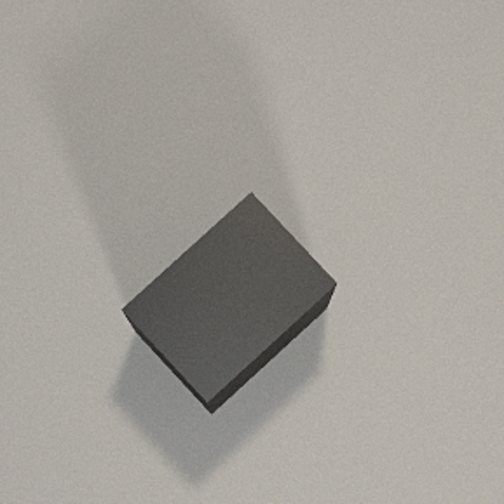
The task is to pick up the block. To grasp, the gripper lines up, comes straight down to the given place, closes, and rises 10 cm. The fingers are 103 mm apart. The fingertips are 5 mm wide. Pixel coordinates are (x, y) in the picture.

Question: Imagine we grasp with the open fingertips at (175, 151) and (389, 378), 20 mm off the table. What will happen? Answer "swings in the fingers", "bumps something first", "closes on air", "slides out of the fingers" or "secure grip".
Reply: secure grip
